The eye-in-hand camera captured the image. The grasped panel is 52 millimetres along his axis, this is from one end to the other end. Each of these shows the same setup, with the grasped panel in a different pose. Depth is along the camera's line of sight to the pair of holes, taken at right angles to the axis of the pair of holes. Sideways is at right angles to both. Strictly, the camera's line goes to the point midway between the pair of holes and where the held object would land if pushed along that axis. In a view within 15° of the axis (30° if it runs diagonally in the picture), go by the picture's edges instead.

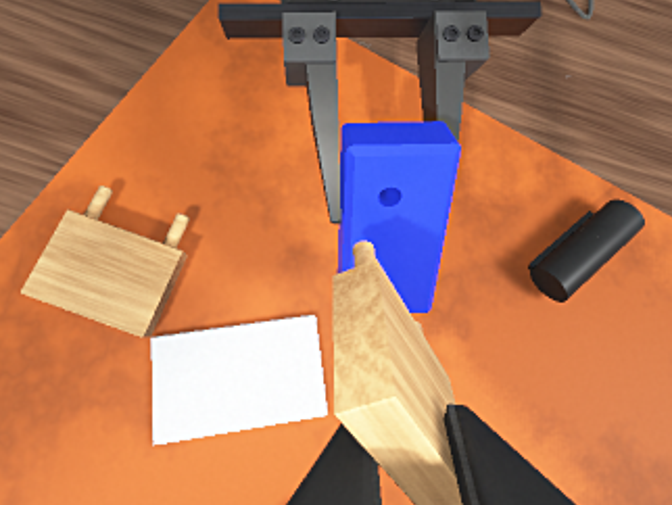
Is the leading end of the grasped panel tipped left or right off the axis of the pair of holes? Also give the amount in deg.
3° right
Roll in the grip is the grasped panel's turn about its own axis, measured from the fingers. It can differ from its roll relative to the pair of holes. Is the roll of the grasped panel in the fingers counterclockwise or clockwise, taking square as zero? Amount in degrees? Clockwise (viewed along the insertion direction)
28° counterclockwise
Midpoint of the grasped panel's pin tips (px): [389, 289]
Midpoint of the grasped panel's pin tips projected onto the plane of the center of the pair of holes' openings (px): [383, 264]

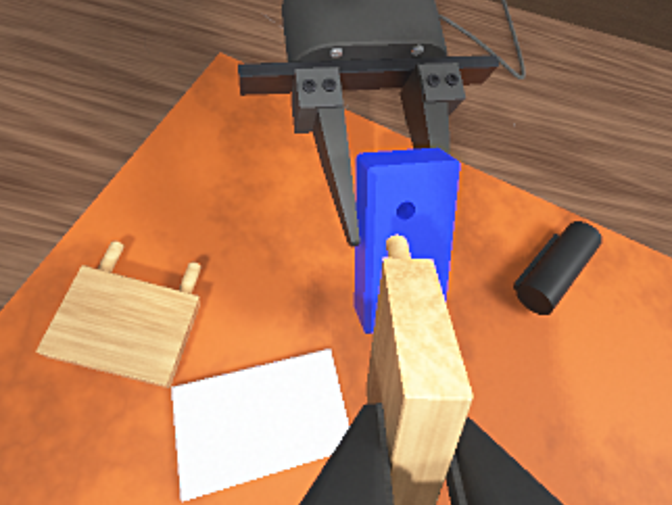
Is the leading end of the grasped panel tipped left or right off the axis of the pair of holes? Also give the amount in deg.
15° right
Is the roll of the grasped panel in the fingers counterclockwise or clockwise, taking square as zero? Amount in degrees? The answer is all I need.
2° clockwise
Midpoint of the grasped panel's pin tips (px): [389, 289]
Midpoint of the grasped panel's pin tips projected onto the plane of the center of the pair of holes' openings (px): [369, 253]

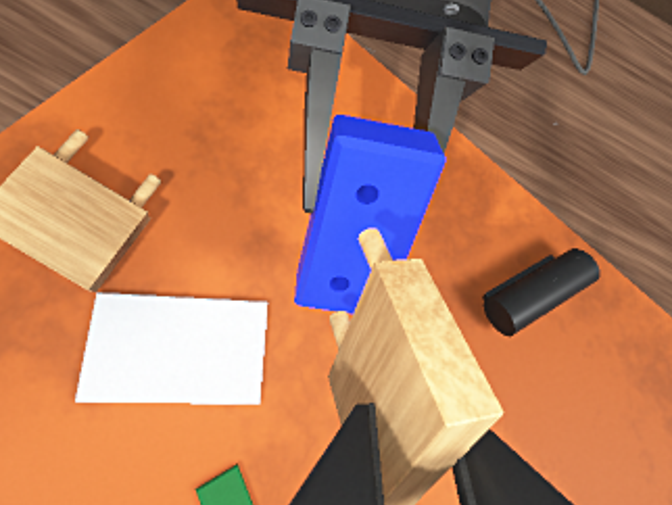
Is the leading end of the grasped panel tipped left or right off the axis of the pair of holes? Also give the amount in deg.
14° left
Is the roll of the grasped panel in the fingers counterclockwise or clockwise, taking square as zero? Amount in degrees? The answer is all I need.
12° clockwise
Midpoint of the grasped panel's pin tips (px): [351, 278]
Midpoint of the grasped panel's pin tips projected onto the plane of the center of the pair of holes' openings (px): [349, 249]

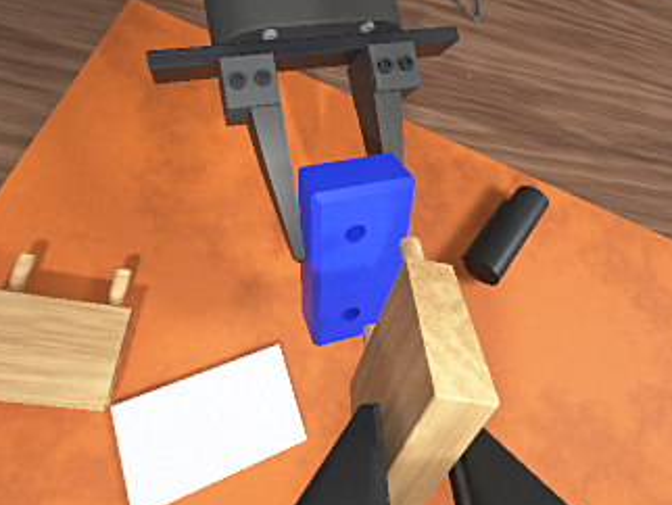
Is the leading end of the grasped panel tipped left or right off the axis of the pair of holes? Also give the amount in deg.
16° right
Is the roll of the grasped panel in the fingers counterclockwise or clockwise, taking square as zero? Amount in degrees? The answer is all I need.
13° clockwise
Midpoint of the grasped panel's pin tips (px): [389, 289]
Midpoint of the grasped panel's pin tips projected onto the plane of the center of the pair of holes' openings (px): [373, 262]

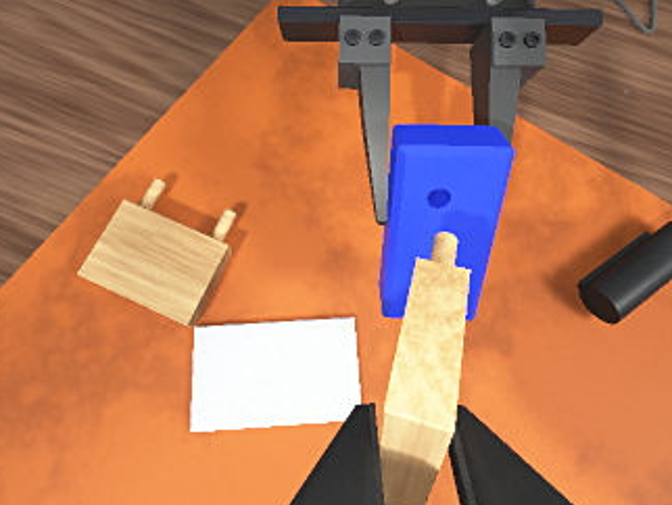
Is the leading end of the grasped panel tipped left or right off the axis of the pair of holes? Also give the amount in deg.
18° right
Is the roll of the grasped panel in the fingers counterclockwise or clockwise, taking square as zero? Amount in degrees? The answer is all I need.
2° counterclockwise
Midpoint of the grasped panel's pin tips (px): [436, 281]
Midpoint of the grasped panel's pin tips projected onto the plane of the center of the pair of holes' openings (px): [430, 254]
